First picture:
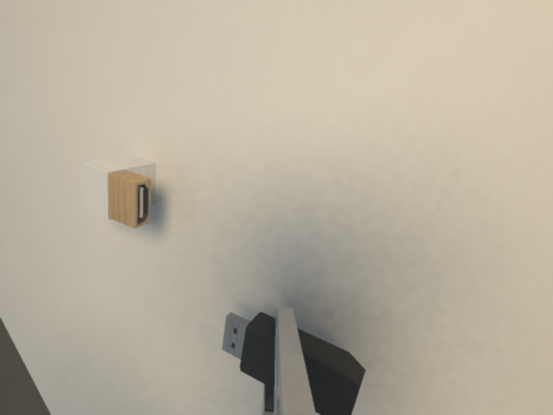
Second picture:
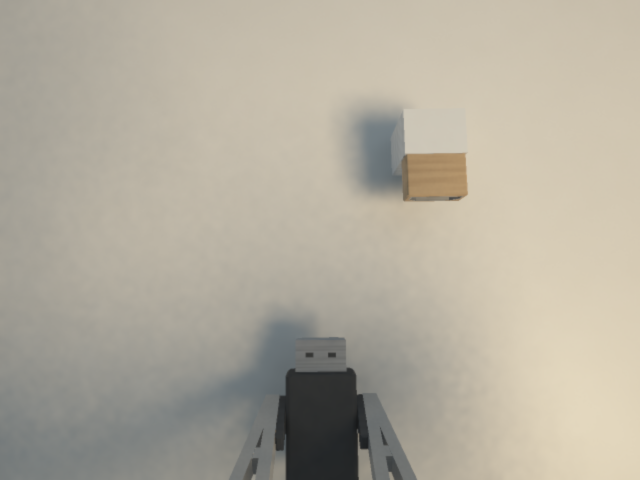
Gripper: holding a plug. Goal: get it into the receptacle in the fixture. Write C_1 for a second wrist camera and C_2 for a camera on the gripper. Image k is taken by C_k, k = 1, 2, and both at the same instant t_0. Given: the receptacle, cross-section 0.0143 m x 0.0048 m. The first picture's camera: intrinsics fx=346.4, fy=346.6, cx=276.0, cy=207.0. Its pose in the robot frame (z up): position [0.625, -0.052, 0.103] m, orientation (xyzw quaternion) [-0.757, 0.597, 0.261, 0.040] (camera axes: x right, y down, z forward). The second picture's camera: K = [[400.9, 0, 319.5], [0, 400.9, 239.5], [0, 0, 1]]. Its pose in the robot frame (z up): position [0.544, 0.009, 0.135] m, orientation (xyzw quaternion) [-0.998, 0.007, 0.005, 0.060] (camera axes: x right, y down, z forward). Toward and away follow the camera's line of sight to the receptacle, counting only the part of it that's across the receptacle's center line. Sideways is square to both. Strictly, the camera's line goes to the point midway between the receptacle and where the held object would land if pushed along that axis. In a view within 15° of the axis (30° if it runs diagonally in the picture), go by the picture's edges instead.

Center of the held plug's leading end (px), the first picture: (227, 329)
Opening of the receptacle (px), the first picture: (143, 203)
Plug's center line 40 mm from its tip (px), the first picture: (338, 385)
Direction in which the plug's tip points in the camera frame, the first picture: [-0.88, -0.29, 0.37]
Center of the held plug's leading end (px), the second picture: (320, 338)
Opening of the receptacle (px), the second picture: (434, 198)
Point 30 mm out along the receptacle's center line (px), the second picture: (439, 301)
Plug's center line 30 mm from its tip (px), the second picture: (321, 450)
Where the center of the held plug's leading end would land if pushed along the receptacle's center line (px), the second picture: (318, 200)
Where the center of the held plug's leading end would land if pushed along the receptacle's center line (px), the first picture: (141, 286)

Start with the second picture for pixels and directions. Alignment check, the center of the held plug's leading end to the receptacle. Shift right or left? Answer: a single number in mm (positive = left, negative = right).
-33.9
